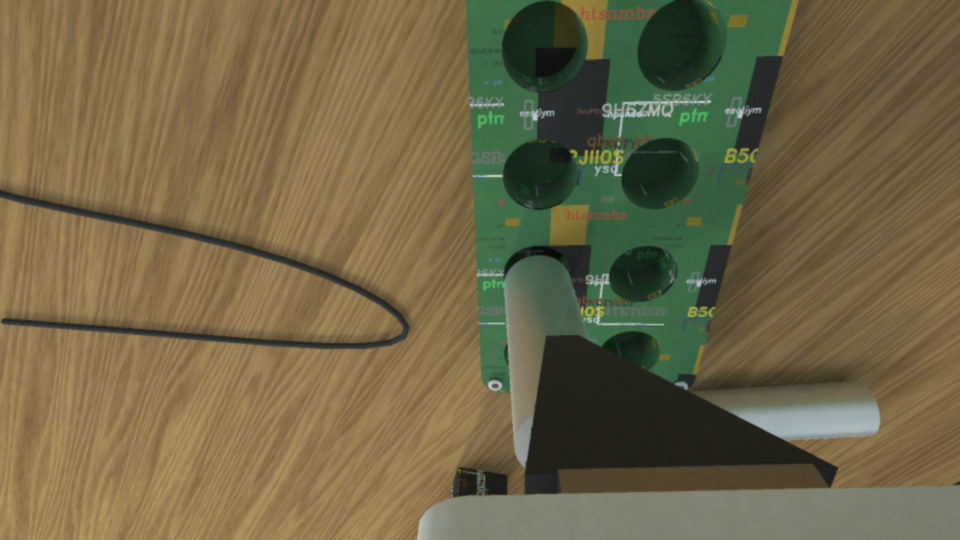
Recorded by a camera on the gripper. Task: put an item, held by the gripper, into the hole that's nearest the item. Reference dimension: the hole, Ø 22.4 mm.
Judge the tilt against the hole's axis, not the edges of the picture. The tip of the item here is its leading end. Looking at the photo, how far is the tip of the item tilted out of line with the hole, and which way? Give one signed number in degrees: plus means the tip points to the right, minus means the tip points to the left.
-3°
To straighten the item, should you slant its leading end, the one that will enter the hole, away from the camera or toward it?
toward
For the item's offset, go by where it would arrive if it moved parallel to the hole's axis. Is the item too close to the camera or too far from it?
Too far
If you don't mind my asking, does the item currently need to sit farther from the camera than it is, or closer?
closer
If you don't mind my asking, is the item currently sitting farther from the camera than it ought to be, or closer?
farther
